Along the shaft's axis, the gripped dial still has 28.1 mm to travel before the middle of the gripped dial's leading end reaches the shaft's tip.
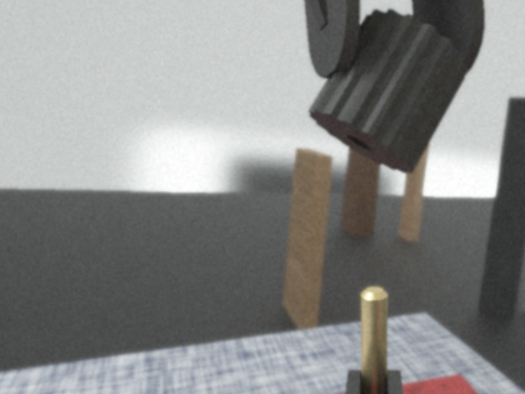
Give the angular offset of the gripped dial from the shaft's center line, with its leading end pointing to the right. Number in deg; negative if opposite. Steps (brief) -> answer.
Leading end at [360, 143]
20 mm back along its center line: [414, 50]
If it were straight, that would be at [359, 25]
The difference has a component of 56.0 px to the right
At about 5.66 px/mm, that's 56.0 / 5.66 = 9.9 mm
Its back end leans asin(9.9 / 20) = 30° that way, so its leading end points to the left
=> -30
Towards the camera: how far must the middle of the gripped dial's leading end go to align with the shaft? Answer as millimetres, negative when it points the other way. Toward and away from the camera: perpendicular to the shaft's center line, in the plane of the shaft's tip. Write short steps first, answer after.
Leading end at [360, 143], shaft at [374, 290]
Gap along the axis ≈ 28.1 mm
Pushed straight on, it lands at [360, 295]
Its miss has a component of 5.6 px nearer to the camera
Scale that way ≈ 2.14 px/mm
Offset = 5.6 / 2.14 = 2.6 mm
=> -2.6
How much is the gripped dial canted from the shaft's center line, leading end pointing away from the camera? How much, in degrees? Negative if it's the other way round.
-15
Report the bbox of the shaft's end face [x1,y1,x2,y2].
[365, 286, 382, 293]
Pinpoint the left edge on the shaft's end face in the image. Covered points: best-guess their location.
[365, 290]
